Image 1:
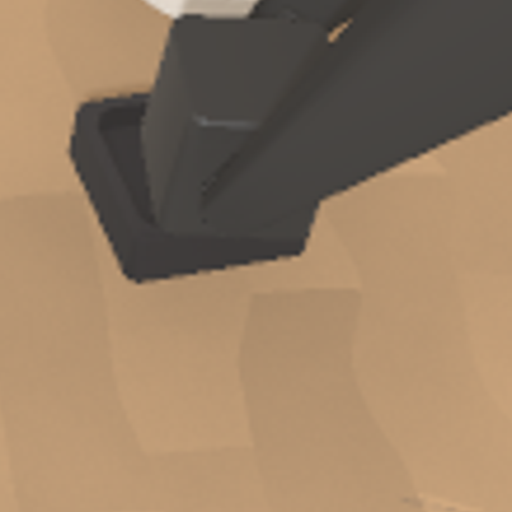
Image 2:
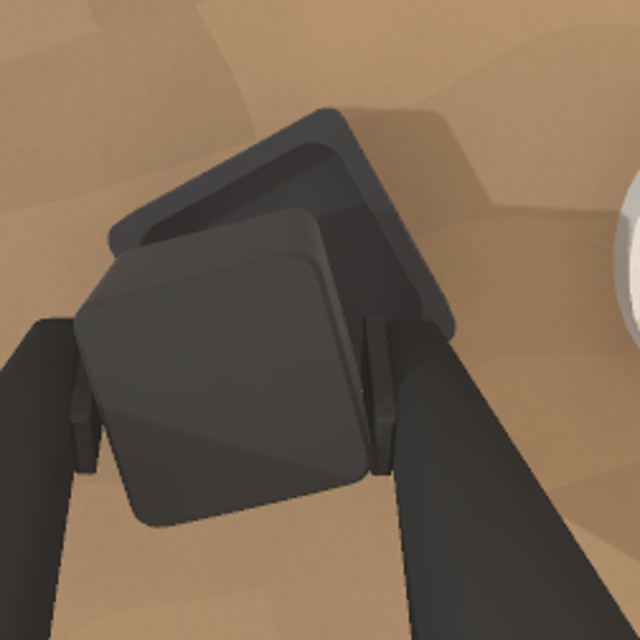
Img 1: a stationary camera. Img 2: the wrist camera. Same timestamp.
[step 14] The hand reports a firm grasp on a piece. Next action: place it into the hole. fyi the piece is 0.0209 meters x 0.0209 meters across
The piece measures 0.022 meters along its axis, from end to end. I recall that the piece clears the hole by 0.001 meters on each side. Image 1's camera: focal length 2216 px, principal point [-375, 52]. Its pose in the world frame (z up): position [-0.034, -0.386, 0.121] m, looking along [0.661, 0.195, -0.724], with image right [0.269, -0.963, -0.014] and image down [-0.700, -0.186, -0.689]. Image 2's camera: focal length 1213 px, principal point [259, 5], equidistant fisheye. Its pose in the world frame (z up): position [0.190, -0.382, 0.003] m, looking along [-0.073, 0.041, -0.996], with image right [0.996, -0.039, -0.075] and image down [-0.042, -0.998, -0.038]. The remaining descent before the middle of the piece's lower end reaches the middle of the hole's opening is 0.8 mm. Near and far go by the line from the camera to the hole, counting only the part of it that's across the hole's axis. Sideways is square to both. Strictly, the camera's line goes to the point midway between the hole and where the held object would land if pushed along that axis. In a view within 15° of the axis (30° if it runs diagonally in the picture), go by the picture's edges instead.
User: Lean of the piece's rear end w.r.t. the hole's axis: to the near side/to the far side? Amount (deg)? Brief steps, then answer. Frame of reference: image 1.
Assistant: If it were straight, the piece would be seen about 42° from end-on
It's seen about 45° from end-on
Its rear end leans 45 - 42 = 3° to the far side, so its leading end points to the near side
Final answer: Far side, 3 degrees

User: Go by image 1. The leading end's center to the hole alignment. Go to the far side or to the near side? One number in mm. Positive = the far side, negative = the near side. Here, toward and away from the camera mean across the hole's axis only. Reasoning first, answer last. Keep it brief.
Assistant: Leading end at [222, 182], hole at [195, 157]
Gap along the axis ≈ 0.8 mm
Pushed straight in, it lands at [221, 186]
Its miss has a component of 21.2 px to the near side
Scale that way ≈ 5.26 px/mm
Offset = 21.2 / 5.26 = 4.0 mm
Final answer: 4.0

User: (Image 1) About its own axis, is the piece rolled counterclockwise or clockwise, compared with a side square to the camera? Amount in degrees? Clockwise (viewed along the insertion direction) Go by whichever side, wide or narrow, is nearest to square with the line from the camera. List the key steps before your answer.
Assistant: Across its leading end, its midline runs from [150, 178] to [294, 186]
Square to the camera, that would run from [152, 160] to [293, 205]
So it's rolled about 21° counterclockwise
Final answer: Counterclockwise, 21 degrees

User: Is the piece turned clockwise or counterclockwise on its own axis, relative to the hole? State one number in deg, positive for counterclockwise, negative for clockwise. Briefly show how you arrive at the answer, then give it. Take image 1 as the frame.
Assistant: Across its leading end, its midline runs from [150, 178] to [294, 186]
Matched to the hole, that would run from [154, 191] to [289, 173]
So it's rolled about 14° clockwise
Final answer: -14

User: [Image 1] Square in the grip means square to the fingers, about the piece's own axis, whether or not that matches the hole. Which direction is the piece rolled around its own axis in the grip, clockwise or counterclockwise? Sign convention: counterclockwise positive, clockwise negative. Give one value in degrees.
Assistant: 15
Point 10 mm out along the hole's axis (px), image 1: [207, 110]
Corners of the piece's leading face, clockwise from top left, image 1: [141, 127], [282, 134], [306, 240], [159, 232]
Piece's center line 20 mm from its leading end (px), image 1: [255, 82]
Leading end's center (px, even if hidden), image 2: [237, 327]
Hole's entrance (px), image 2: [281, 285]
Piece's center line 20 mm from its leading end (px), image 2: [225, 388]
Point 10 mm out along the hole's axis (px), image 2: [274, 306]
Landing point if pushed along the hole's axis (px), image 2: [238, 325]
